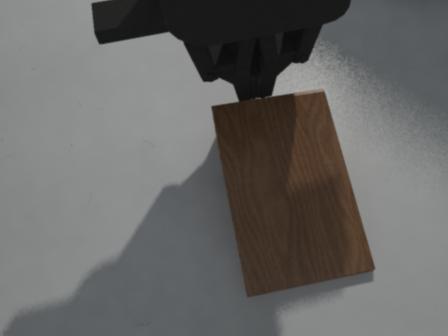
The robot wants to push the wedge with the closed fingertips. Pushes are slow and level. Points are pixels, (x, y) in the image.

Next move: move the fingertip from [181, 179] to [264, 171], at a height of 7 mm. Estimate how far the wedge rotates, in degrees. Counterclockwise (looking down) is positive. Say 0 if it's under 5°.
0

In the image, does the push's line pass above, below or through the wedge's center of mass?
Through it

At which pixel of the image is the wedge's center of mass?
[282, 168]

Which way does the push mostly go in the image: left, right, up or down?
right
